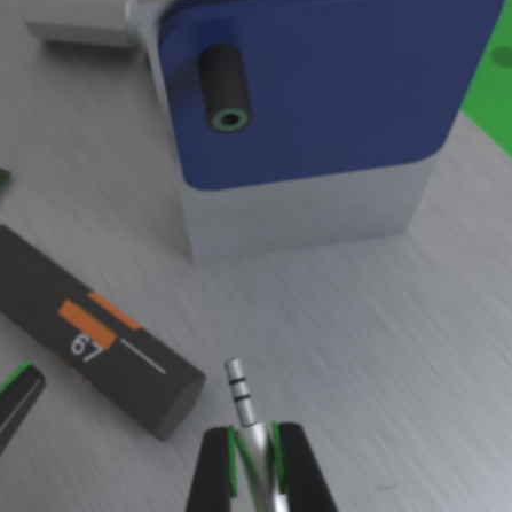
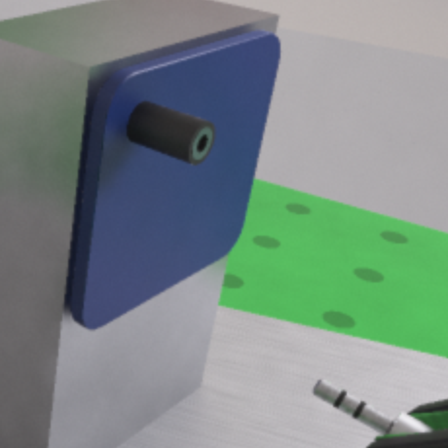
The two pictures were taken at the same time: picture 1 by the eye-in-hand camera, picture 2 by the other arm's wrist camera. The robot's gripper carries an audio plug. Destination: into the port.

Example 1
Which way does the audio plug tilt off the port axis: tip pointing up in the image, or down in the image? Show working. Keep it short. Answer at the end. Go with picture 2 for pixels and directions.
Tip at (315, 385)
10 mm back along its center line: (369, 415)
If it were straight, that would be at (369, 412)
The difference has a component of 4.0 px down in the image
At about 5.61 px/mm, that's 4.0 / 5.61 = 0.7 mm
Its tail end leans asin(0.7 / 10) = 4° that way, so its tip points up in the image
Answer: up
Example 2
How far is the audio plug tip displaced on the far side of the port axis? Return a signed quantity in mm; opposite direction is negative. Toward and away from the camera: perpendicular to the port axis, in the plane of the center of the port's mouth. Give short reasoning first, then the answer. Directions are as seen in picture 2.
Picture 2: tip at (315, 385), port at (202, 143)
Picture 1: tip at (231, 359), port at (229, 119)
Let g be the gap along the axis, d the offset away from picture 2's camera, and s the offset downward in picture 2
s ≈ 33.3 mm
In picture 2 it looks 35.1 mm out along the axis: 0.89 g + 0.46 d - 0.05 s = 35.1
In picture 1 it looks -8.0 mm across the axis (right is positive): 0.84 d - 0.54 s = -8.0
Solving: g = 35.2 mm, d = 11.9 mm
Answer: 11.9
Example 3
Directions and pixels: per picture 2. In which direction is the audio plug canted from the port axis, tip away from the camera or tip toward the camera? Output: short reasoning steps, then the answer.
Tip at (315, 385)
10 mm back along its center line: (369, 415)
If it were straight, that would be at (369, 412)
The difference has a component of 2.8 px away from the camera
At about 1.44 px/mm, that's 2.8 / 1.44 = 1.9 mm
Its tail end leans asin(1.9 / 10) = 11° that way, so its tip points toward the camera
Answer: toward
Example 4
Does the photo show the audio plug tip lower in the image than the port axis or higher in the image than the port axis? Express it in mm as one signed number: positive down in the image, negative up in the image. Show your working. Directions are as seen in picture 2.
Tip at (315, 385), port at (202, 143)
Gap along the axis ≈ 35.2 mm
Pushed straight in, it lands at (158, 304)
Its miss has a component of 164.8 px down in the image
Scale that way ≈ 4.95 px/mm
Offset = 164.8 / 4.95 = 33.3 mm
Answer: 33.3
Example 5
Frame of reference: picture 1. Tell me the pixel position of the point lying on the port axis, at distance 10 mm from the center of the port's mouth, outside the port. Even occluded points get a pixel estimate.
(237, 163)
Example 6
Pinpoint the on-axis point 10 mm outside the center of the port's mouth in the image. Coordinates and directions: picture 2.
(247, 159)
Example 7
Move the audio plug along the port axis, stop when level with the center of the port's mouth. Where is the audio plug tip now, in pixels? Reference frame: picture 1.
(211, 213)
